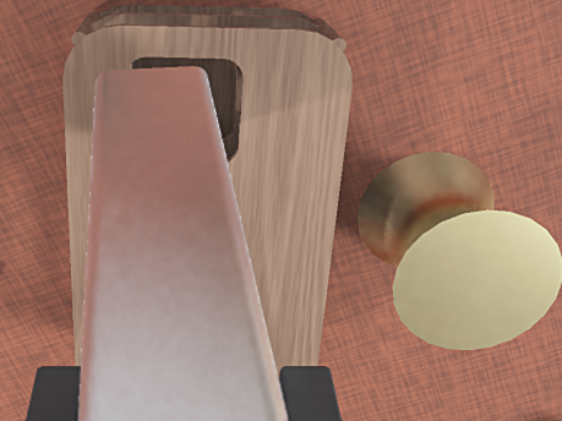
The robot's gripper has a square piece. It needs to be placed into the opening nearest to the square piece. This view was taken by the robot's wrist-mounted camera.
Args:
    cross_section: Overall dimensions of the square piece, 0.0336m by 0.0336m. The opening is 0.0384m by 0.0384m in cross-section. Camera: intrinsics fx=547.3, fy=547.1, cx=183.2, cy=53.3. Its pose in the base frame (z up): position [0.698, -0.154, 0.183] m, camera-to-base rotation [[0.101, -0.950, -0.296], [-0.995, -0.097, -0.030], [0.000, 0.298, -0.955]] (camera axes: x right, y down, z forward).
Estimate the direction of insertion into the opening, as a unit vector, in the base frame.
[0.00, 0.00, -1.00]
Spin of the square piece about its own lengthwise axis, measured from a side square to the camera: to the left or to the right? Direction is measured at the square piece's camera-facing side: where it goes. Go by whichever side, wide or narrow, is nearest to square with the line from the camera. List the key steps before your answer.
Across its tip, its midline runs from (98, 115) to (205, 109)
Square to the camera, that would run from (98, 117) to (205, 107)
So it's rolled about 3° to the right
Final answer: right
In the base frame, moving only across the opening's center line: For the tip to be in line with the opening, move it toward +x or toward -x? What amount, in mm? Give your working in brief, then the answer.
Move to the right ≈ 10.1 mm, along [0.03, -1.00, 0.00]
Move further from the camera ≈ 4.3 mm, along [-1.00, -0.03, 0.00]
x: 10.1 × 0.03 + 4.3 × -1.0 = -4.0 mm
Final answer: 4.0 mm -x
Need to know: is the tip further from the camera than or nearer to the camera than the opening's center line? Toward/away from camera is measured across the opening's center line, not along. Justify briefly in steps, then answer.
Tip at (152, 112), opening at (183, 112)
Gap along the axis ≈ 11.4 mm
Pushed straight in, it lands at (154, 98)
Its miss has a component of 11.9 px nearer to the camera
Scale that way ≈ 2.78 px/mm
Offset = 11.9 / 2.78 = 4.3 mm
Final answer: nearer
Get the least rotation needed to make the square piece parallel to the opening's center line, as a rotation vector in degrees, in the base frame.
[-8, 16, 0]
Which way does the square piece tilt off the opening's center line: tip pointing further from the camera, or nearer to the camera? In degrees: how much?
16° nearer
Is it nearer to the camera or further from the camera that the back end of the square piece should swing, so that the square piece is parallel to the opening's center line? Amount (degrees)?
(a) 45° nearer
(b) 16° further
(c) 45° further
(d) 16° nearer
d
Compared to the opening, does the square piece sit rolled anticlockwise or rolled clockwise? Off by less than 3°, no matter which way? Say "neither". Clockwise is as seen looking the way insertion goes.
neither
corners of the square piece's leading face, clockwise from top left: (94, 70), (208, 65), (204, 148), (101, 154)
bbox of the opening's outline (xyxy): [126, 56, 244, 164]
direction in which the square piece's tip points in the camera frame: [-0.10, -0.56, 0.83]
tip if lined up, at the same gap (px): (183, 126)
